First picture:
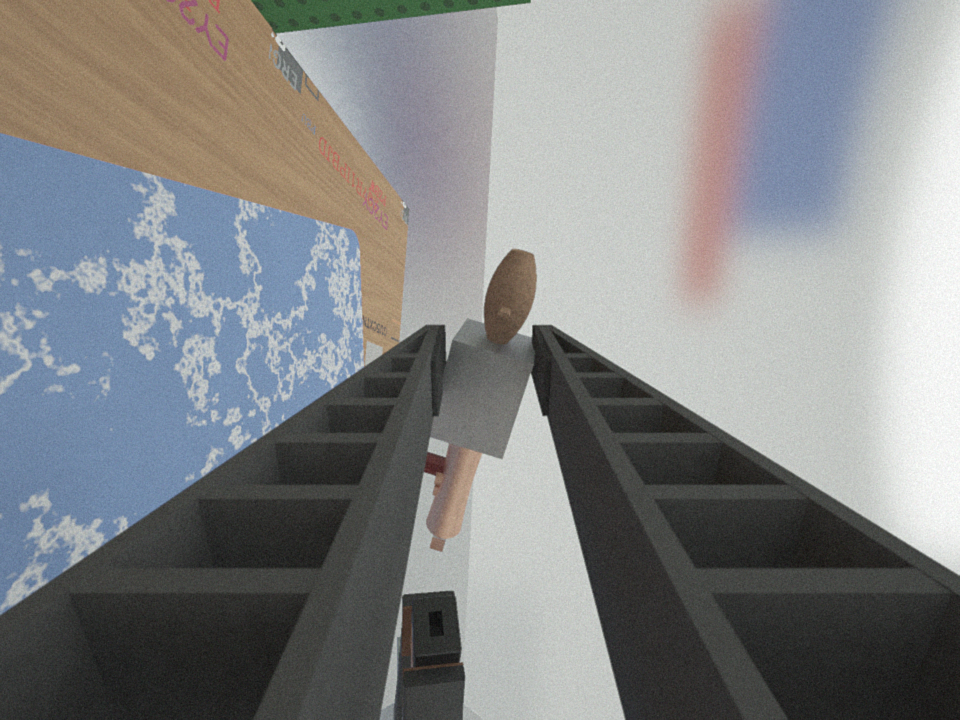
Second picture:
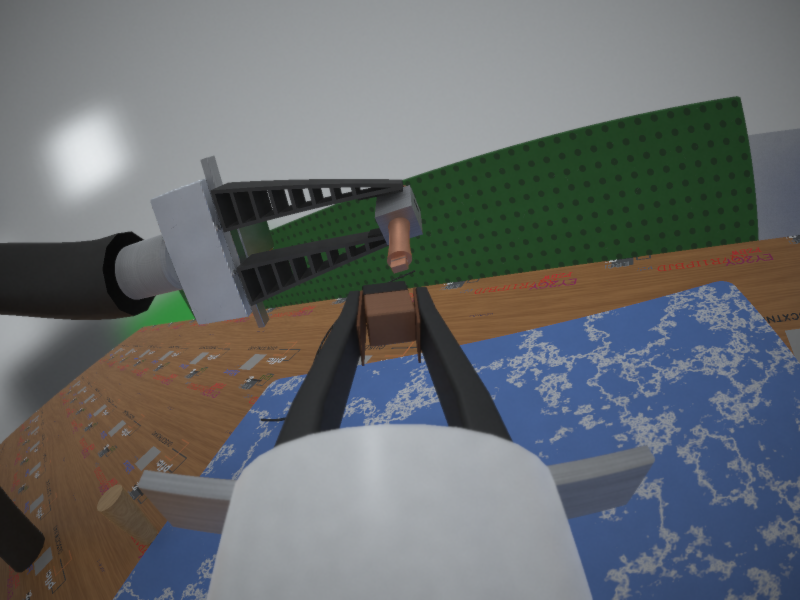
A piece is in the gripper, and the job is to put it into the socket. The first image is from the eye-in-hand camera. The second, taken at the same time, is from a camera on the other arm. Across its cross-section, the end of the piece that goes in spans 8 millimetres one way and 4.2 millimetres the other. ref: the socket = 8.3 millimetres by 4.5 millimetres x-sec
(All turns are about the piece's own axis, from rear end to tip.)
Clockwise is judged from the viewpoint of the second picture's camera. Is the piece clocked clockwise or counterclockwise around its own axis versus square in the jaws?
Counterclockwise
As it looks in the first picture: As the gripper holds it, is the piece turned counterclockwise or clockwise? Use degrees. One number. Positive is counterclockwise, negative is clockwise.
-8
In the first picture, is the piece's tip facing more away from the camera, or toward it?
Away
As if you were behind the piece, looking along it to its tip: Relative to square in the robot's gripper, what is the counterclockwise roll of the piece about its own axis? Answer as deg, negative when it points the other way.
-8
